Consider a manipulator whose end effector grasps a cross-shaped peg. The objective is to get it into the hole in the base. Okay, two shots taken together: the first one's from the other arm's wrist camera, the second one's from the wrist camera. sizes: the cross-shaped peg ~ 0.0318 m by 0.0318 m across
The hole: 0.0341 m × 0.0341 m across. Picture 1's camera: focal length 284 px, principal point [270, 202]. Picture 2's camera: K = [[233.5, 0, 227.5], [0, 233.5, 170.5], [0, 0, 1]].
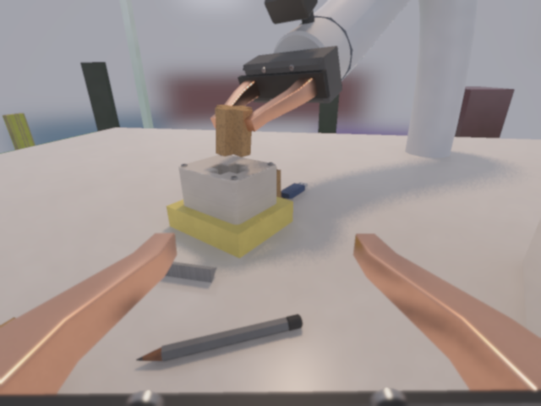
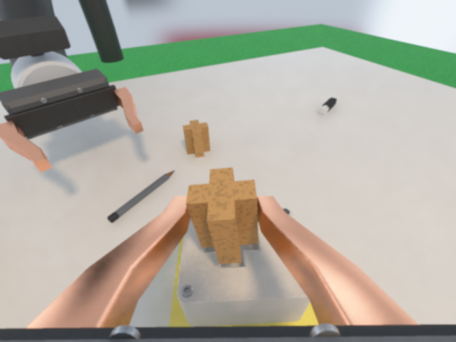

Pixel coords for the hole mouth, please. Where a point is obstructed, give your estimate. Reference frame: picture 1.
[228, 168]
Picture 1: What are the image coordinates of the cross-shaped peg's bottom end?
[233, 152]
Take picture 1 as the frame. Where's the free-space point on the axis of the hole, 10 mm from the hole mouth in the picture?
[227, 157]
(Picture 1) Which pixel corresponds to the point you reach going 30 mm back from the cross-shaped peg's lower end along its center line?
[234, 118]
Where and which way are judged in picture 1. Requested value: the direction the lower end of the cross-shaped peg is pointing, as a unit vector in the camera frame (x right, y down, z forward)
[-0.08, 0.90, 0.43]
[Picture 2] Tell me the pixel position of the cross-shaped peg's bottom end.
[229, 236]
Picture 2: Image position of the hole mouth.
[231, 240]
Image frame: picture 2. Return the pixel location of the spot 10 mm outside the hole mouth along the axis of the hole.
[231, 230]
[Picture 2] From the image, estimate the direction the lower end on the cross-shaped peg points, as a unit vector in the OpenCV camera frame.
[0.11, 0.73, 0.68]
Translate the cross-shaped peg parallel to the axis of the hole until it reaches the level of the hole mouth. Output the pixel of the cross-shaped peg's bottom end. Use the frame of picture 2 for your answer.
[229, 249]
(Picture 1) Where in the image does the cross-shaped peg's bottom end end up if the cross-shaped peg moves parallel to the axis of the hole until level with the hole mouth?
[234, 166]
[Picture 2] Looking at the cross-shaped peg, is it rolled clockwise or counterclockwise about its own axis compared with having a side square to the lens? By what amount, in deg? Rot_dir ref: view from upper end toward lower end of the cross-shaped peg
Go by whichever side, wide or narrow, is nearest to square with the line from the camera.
clockwise, 8.3°
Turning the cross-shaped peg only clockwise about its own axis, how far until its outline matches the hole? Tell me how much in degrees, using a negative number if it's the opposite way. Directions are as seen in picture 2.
-1.7
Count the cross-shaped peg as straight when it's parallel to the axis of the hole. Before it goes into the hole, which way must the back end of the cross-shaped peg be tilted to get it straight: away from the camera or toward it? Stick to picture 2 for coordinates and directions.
The back end must be tilted 1.8° away from the camera.
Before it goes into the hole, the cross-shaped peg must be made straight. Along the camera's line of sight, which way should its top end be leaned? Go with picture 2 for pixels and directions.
Away from the camera
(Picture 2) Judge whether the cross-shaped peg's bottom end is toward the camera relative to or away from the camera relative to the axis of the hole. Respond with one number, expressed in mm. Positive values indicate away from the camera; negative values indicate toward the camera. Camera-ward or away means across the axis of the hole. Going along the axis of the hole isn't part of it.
-6.3
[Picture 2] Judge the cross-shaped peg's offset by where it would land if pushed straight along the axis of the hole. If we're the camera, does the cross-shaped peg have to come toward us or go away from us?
away from us
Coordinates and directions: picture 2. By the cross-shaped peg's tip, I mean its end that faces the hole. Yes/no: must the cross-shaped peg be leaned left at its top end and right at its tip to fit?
no
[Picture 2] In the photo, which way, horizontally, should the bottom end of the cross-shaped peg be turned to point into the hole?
Left
